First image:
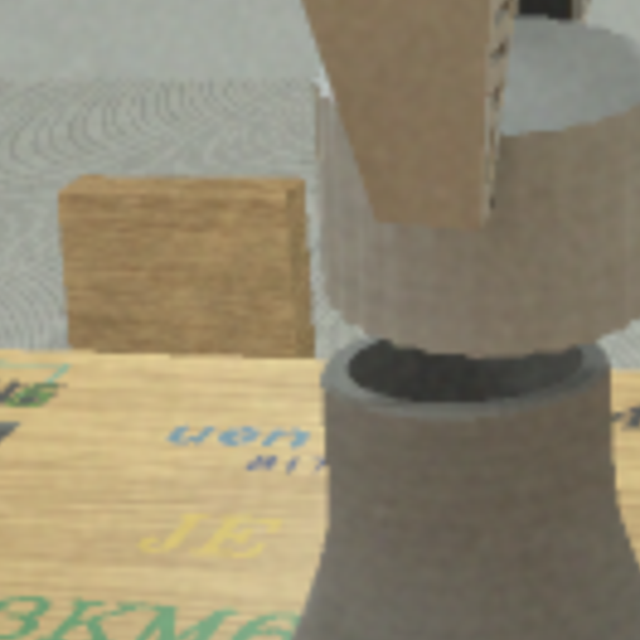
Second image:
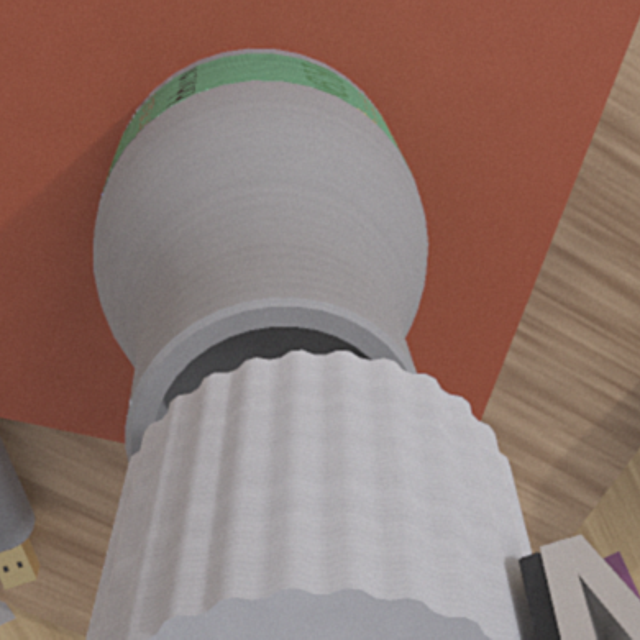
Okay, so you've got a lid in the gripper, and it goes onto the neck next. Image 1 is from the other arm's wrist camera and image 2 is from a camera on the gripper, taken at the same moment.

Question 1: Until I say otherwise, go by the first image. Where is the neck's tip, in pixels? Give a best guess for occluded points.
[464, 361]
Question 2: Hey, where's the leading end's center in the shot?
[493, 277]
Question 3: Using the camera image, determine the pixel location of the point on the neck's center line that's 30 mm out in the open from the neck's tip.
[452, 133]
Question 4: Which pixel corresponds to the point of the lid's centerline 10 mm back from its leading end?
[492, 205]
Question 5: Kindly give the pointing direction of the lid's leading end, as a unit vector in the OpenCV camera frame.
[0.02, 0.96, 0.28]
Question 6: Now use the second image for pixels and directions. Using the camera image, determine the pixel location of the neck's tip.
[278, 438]
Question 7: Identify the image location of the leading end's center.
[318, 511]
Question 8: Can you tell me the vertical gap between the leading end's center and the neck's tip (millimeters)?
10
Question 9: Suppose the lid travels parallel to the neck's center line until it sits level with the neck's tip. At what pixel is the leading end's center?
[310, 452]
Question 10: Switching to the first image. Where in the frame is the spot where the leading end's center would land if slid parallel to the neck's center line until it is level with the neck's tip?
[497, 355]
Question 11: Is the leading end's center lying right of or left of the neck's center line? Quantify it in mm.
4 mm right
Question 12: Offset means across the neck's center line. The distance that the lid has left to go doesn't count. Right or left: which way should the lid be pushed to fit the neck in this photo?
It should be pushed to the left.
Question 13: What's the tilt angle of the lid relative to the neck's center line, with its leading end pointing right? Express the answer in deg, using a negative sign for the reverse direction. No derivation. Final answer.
-2
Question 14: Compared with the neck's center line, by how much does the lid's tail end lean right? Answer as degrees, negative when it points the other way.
2
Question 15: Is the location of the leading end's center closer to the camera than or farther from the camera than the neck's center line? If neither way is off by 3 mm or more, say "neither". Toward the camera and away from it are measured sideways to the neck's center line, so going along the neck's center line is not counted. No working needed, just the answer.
neither
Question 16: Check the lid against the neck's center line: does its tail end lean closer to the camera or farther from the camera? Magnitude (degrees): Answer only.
8 degrees closer
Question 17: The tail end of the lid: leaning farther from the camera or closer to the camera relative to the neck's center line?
Closer
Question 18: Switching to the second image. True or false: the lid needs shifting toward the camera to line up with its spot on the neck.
True
